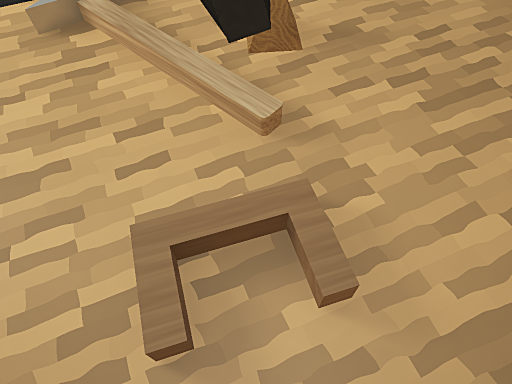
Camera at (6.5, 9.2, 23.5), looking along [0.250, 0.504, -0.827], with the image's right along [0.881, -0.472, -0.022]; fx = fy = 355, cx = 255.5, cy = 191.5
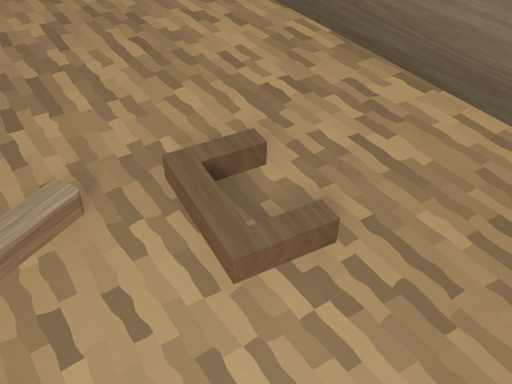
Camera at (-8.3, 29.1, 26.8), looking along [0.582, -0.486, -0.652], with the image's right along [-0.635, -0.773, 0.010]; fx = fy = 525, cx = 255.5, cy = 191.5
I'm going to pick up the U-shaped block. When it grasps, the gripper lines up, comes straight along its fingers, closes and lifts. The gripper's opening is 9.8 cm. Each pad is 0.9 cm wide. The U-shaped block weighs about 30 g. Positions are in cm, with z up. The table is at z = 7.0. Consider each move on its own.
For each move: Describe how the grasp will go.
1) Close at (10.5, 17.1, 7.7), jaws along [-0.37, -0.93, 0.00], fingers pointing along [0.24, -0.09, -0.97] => It's held firmly, and lifts cleanly.
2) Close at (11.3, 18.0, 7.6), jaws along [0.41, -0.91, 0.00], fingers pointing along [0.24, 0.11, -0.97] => A finger hits the U-shaped block on the way in.
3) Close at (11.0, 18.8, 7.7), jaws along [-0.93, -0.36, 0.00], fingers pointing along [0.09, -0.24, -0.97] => A finger hits the U-shaped block on the way in.
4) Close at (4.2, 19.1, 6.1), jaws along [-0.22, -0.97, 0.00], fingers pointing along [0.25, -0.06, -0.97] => A finger hits the table on the way in.
